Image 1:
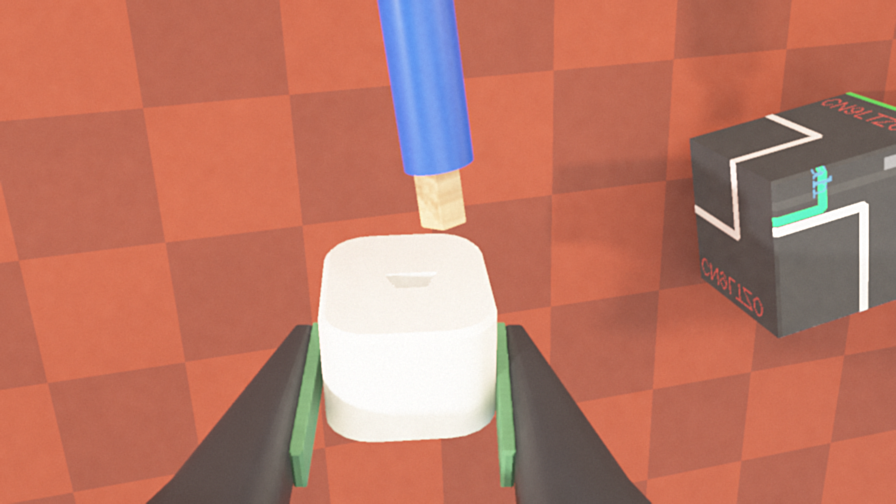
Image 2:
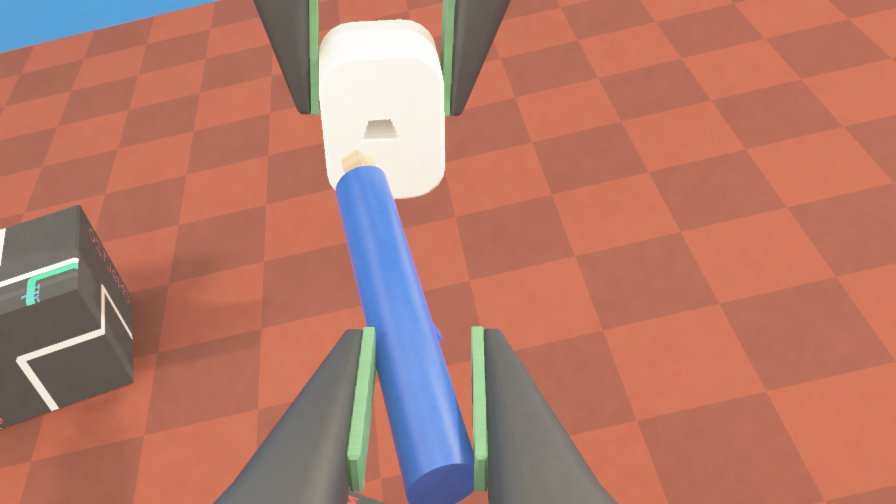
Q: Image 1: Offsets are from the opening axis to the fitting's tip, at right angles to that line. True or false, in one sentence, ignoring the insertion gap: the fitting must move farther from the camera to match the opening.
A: False, it must not move farther from the camera.
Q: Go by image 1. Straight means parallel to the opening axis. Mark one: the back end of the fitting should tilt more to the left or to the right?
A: right
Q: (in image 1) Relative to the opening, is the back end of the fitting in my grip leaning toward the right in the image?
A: No
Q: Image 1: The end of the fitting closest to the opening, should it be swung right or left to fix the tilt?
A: It should be swung left.
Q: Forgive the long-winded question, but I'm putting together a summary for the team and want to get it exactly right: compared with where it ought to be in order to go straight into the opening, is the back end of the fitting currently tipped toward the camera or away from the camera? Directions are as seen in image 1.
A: Away
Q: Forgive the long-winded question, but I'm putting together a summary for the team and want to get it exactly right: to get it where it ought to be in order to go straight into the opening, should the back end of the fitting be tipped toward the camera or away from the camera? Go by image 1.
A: Toward
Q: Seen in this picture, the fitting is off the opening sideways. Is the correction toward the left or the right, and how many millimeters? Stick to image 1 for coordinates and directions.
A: Toward the left, 5.4 mm
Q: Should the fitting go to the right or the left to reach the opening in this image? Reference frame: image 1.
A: The left
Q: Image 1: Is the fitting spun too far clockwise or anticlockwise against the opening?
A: anticlockwise
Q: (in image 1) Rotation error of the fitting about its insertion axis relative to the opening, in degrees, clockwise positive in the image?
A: -30
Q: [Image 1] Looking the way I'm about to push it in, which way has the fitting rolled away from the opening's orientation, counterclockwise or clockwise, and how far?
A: Counterclockwise, 30°.
